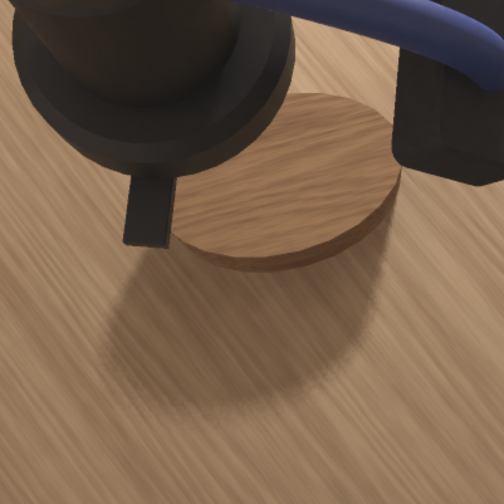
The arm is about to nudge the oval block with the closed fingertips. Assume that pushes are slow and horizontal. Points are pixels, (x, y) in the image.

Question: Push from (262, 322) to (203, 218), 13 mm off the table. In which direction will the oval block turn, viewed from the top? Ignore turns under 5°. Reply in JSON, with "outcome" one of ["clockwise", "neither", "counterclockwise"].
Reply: {"outcome": "clockwise"}
